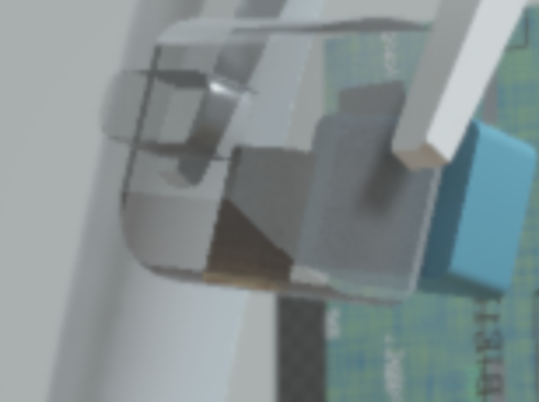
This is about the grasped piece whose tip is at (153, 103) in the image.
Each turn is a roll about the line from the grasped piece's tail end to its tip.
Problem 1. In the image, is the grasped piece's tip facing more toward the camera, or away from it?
toward
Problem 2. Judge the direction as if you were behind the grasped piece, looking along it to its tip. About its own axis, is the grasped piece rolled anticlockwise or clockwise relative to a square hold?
anticlockwise
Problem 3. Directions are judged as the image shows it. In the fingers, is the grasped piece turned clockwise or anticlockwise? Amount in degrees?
clockwise, 6.3°
